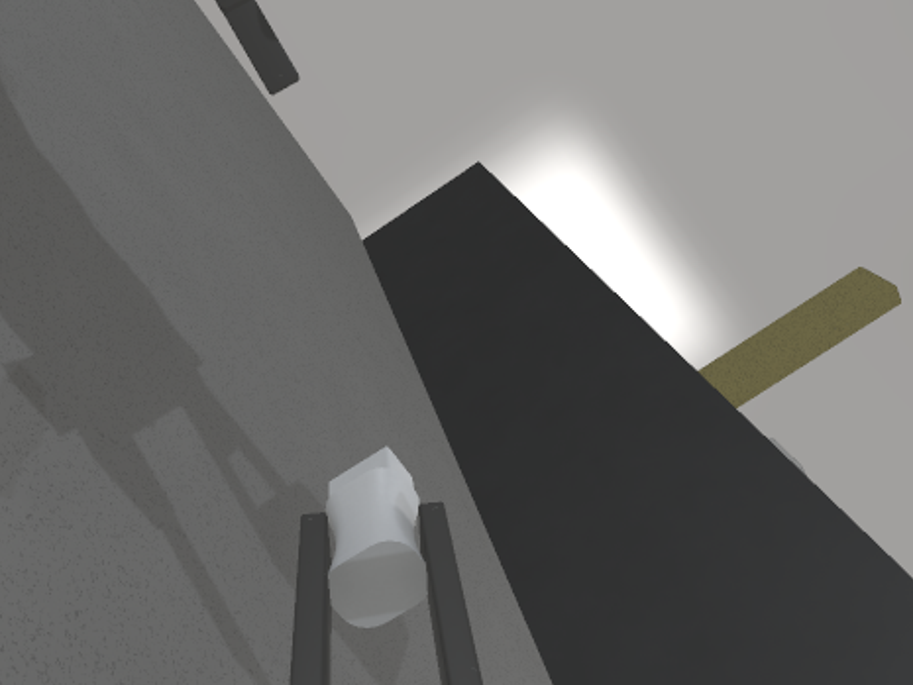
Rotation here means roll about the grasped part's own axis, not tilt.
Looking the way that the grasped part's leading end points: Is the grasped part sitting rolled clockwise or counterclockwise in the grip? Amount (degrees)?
30° counterclockwise

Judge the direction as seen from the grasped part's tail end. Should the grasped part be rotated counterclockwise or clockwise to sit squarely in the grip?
Clockwise

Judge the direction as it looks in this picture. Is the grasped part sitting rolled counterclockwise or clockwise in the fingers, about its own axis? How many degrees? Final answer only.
30° counterclockwise
